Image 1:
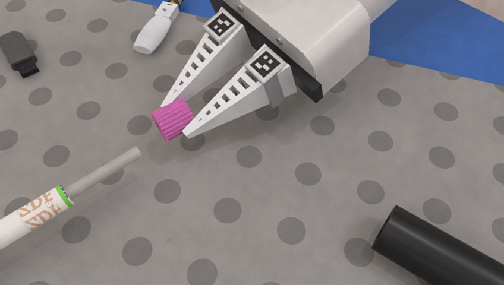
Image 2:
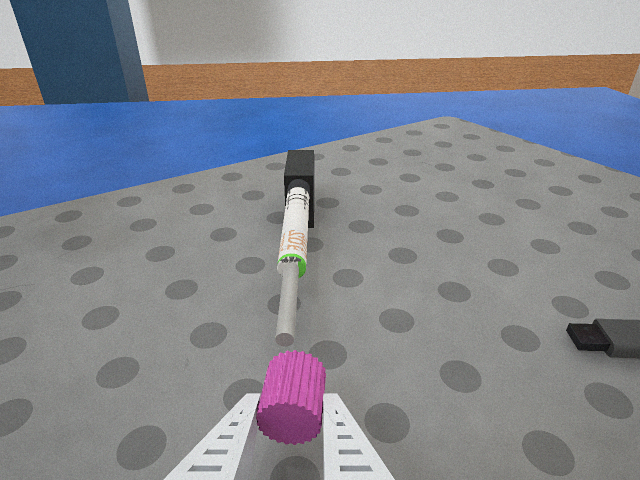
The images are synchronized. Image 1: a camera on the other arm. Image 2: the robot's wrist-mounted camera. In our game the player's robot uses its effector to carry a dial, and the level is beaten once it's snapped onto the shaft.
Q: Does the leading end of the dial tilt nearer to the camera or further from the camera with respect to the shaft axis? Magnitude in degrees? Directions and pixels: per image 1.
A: Further, 4°

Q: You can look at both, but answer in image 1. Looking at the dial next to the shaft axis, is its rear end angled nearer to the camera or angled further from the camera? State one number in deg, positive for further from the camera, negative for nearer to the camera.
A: -4

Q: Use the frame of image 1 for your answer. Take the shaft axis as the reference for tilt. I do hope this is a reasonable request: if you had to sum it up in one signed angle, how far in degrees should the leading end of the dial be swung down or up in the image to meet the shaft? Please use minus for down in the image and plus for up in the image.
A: -3°

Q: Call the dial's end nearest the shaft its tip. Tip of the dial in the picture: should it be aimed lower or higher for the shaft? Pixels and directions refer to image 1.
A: lower

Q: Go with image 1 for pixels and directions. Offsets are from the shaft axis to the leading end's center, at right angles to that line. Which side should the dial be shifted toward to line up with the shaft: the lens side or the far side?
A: the lens side

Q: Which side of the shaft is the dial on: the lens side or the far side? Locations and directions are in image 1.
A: the far side

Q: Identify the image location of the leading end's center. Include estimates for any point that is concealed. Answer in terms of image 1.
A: (158, 127)

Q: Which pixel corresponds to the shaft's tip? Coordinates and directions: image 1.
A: (139, 151)

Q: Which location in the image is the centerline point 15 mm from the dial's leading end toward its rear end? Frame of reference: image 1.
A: (182, 115)

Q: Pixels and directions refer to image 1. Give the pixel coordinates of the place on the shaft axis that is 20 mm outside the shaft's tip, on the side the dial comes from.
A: (169, 132)

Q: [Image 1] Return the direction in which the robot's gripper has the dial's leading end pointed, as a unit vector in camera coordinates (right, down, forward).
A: [-0.83, 0.48, -0.28]

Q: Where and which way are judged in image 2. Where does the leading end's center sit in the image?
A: (296, 371)

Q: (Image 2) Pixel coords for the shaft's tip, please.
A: (284, 339)

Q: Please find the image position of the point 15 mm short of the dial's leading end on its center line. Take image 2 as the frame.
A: (290, 411)

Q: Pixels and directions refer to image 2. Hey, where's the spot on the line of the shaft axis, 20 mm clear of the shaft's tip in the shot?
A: (280, 386)

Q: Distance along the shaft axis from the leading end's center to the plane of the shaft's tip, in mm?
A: 16 mm

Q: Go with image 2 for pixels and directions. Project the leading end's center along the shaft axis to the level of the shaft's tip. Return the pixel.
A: (299, 334)

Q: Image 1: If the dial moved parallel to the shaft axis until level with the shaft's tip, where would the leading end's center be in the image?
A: (133, 142)
